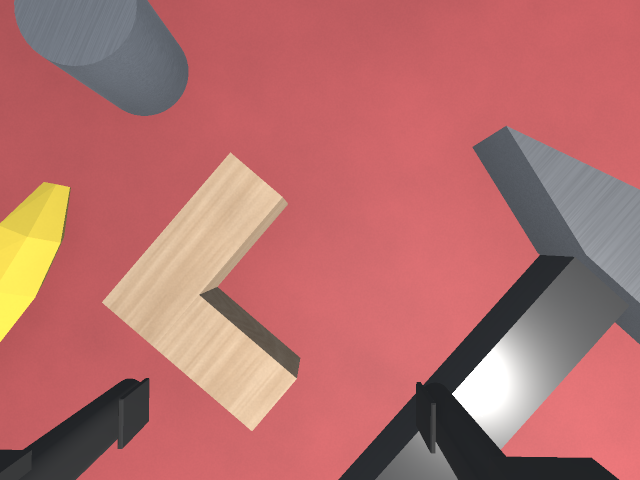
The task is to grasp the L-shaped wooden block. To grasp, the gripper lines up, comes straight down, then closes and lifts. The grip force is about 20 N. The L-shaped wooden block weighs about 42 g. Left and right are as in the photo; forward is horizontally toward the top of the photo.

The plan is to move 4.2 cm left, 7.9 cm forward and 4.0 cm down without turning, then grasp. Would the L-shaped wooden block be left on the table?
Yes.
